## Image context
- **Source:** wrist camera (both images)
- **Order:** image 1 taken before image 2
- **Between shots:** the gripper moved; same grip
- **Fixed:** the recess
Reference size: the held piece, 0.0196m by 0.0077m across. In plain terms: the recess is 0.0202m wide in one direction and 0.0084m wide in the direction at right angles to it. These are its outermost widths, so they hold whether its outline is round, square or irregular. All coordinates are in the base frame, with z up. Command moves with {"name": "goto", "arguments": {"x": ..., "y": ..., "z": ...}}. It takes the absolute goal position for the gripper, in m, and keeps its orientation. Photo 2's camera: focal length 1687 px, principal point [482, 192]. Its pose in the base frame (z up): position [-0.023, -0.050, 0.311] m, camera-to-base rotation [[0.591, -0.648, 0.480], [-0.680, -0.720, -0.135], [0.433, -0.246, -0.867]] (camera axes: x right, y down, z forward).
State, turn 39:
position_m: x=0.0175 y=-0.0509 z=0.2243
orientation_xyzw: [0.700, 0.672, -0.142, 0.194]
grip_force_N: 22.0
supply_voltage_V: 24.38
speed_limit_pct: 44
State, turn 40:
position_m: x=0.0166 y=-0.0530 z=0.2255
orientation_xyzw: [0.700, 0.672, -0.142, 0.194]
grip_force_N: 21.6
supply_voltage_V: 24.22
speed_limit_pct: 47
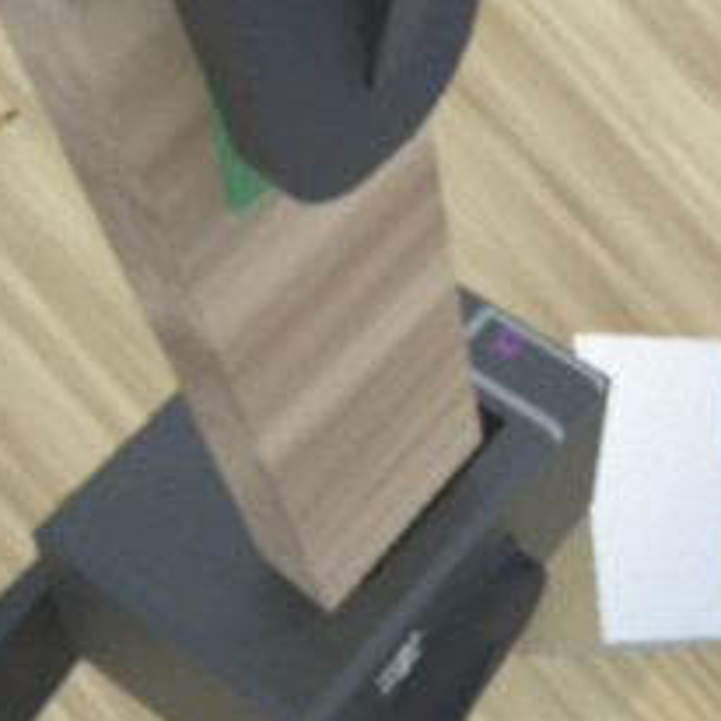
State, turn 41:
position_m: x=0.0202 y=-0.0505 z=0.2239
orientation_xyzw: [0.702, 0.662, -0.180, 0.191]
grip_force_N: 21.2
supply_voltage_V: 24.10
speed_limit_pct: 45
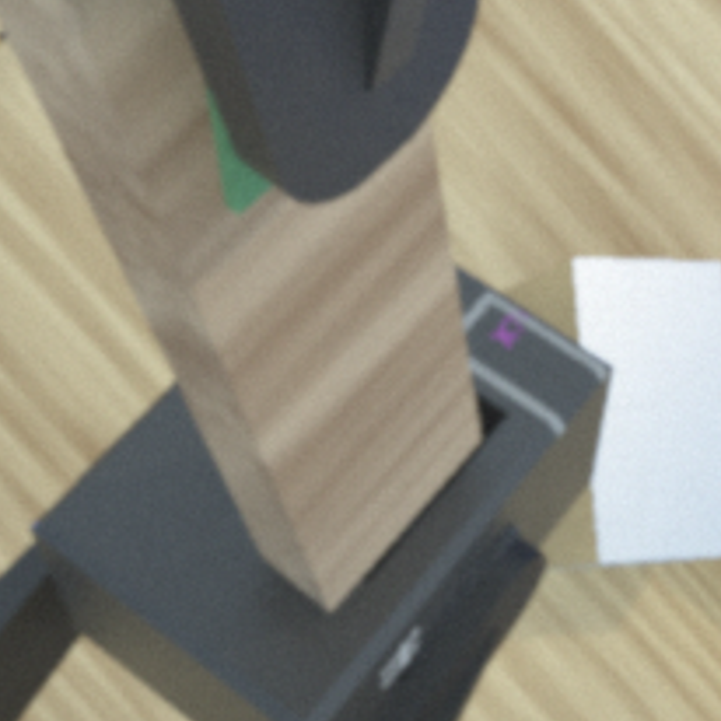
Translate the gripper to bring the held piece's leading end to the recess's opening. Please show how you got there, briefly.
Now at x=0.0202 y=-0.0505 z=0.2239
Move by x=0.0041 y=-0.0005 z=-0.0011
x: 0.0202 + 0.0041 = 0.0243
y: -0.0505 - 0.0005 = -0.0510
z: 0.2239 - 0.0011 = 0.2228
Answer: {"name": "goto", "arguments": {"x": 0.0243, "y": -0.0510, "z": 0.2228}}
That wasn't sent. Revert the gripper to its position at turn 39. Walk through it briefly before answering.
Now at x=0.0202 y=-0.0505 z=0.2239
Move by x=-0.0027 y=-0.0004 z=0.0004
x: 0.0202 - 0.0027 = 0.0175
y: -0.0505 - 0.0004 = -0.0509
z: 0.2239 + 0.0004 = 0.2243
Answer: {"name": "goto", "arguments": {"x": 0.0175, "y": -0.0509, "z": 0.2243}}
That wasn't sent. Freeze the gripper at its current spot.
{"name": "goto", "arguments": {"x": 0.0202, "y": -0.0505, "z": 0.2239}}
